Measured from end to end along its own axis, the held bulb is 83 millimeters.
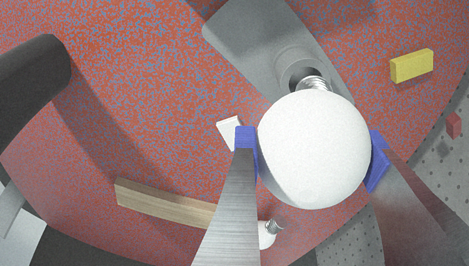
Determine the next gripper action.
Tilt the held bulb's tail end 17 degrees to the right, pivoting on its leading end. Shift the held bulb 1.0 mm to the left and 1.2 mm toward the bottom of the picture. Then slide it straight in.

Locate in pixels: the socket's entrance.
(306, 83)

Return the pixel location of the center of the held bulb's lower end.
(314, 92)

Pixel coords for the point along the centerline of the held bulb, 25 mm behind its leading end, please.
(314, 111)

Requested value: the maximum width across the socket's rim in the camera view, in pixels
36 px

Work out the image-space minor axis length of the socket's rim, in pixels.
32 px

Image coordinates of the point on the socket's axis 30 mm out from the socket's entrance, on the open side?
(318, 104)

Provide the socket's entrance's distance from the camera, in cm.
15.7 cm

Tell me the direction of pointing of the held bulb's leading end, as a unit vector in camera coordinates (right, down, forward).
[0.32, -0.59, 0.74]

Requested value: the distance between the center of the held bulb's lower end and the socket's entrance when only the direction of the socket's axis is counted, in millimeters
16.0 mm

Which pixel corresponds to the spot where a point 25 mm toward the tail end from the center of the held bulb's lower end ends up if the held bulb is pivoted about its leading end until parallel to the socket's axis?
(326, 113)
